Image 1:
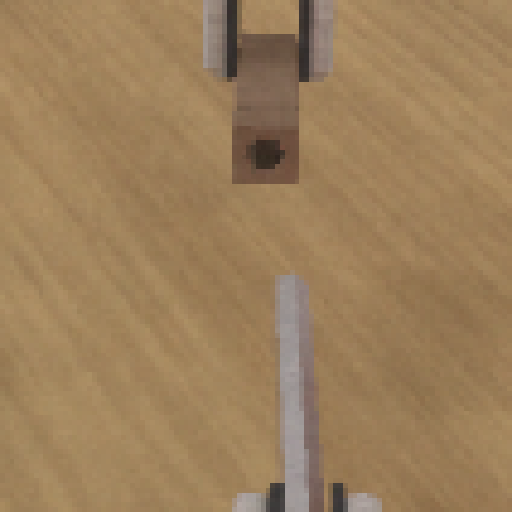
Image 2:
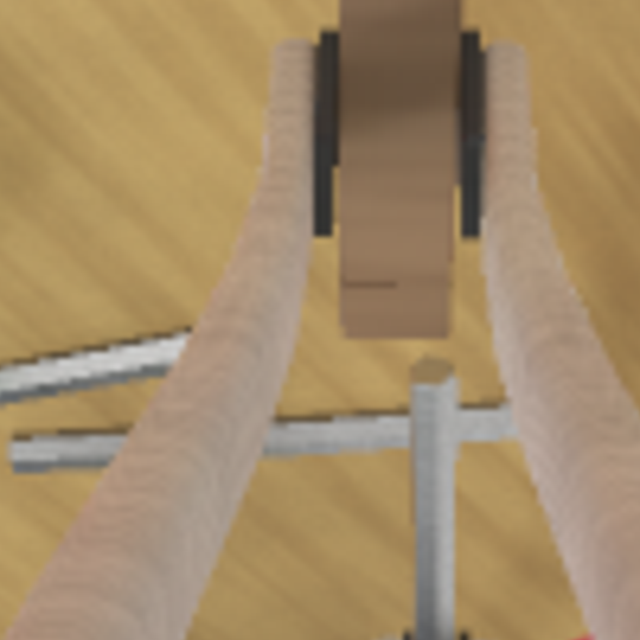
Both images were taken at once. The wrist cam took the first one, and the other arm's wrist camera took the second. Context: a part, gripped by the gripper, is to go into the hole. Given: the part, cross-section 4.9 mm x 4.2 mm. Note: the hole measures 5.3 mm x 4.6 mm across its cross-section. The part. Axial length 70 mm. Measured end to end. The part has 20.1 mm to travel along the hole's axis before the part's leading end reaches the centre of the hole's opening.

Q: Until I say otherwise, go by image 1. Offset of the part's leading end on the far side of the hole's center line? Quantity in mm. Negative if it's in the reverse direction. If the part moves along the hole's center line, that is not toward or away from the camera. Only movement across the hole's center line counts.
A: 10
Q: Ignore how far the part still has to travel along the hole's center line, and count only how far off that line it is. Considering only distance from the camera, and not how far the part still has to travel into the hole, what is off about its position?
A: It is too far from the camera
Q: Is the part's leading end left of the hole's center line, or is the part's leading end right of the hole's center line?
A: Right
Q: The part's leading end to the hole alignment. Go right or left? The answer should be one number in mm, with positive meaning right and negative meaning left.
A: -3
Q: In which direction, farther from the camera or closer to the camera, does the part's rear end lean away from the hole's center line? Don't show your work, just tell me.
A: Farther
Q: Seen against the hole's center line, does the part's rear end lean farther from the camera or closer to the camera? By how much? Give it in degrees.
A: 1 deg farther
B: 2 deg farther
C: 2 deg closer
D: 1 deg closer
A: B
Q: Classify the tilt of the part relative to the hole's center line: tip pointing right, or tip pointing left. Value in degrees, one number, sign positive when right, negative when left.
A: -2
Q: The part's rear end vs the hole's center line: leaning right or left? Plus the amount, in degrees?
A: Right, 2 deg
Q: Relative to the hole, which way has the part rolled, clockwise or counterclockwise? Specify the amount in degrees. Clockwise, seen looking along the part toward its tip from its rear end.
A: Unclear from this view: probably between 1 deg clockwise and 34 deg counterclockwise. A closer look or another angle would help.
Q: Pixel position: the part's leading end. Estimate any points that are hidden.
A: (289, 288)
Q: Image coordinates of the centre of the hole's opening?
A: (265, 155)
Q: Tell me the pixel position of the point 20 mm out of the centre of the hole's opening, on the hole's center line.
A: (263, 218)
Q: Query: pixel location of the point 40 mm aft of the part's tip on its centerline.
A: (300, 473)
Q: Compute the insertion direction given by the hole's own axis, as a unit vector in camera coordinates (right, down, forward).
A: [0.02, -0.56, 0.83]
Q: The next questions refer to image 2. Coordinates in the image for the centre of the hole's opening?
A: (395, 303)
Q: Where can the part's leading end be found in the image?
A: (432, 370)
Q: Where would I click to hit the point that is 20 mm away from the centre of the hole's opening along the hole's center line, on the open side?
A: (393, 448)
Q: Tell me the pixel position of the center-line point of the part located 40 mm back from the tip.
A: (433, 595)
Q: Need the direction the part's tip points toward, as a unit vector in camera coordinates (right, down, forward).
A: [-0.02, -0.76, -0.65]
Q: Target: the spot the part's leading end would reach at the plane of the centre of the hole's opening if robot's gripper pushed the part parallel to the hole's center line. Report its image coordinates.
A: (437, 223)
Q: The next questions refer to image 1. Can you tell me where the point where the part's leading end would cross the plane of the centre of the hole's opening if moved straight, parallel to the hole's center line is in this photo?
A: (289, 220)
